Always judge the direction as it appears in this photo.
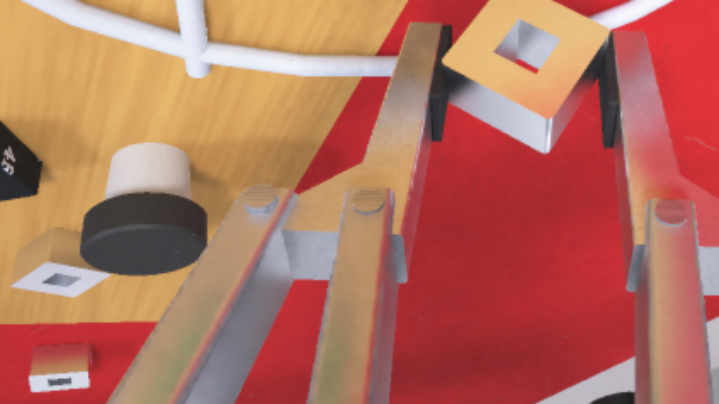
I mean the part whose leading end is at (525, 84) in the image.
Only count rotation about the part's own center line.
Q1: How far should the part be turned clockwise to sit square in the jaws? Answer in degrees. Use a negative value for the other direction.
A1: -29
